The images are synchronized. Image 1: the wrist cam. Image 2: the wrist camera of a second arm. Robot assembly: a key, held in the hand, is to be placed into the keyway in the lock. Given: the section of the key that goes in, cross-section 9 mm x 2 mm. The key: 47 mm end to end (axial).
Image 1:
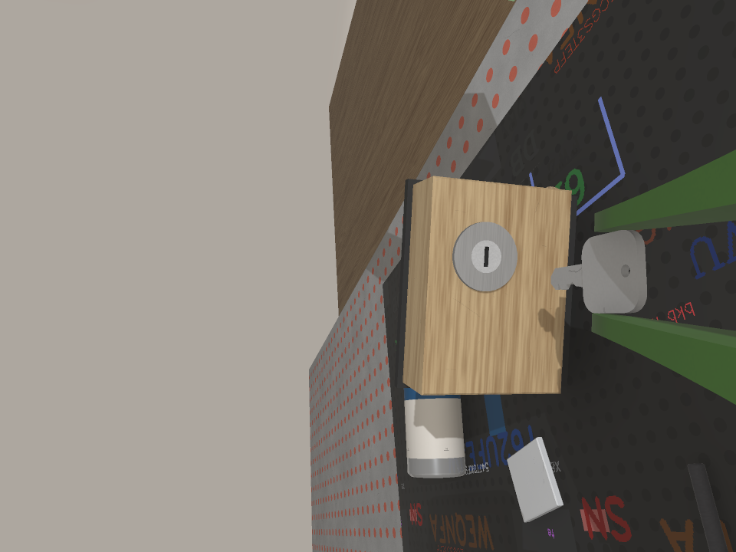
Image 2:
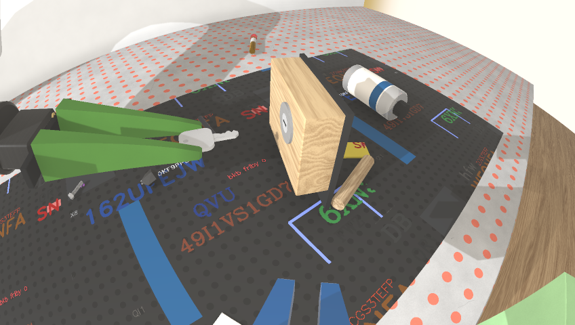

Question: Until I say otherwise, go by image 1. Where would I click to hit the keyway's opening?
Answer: (486, 256)
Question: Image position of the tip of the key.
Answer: (553, 280)
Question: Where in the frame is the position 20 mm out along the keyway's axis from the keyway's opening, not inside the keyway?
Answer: (509, 255)
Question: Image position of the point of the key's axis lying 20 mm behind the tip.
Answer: (585, 276)
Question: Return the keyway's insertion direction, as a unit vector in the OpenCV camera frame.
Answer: [-0.26, -0.02, 0.97]
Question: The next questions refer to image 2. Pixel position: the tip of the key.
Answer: (238, 133)
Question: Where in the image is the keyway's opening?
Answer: (284, 123)
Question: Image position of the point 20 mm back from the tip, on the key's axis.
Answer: (213, 137)
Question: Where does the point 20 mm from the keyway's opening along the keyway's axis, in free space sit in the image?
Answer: (258, 126)
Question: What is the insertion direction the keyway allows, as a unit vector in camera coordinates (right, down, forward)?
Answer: [0.96, -0.14, 0.26]
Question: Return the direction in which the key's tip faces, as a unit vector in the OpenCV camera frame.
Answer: [0.92, -0.19, 0.34]
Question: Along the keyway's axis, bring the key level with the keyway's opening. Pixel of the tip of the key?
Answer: (281, 128)
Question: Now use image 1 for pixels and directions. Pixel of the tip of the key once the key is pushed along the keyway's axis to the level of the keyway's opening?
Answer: (507, 278)
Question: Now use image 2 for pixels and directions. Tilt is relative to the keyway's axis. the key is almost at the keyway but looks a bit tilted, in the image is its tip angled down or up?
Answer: its tip is angled up.
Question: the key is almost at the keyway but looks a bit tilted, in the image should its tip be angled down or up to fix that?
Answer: its tip should be angled down.
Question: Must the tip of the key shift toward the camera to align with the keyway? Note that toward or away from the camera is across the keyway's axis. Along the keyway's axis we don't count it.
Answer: yes
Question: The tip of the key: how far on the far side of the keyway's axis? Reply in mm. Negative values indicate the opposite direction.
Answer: +14.2
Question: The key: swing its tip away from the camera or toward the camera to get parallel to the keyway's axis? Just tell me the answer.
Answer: toward
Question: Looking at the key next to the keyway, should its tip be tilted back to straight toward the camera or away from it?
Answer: Its tip should be tilted back toward the camera.
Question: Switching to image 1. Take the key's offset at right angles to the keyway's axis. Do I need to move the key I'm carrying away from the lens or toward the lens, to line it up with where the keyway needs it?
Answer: I need to move it toward the lens.
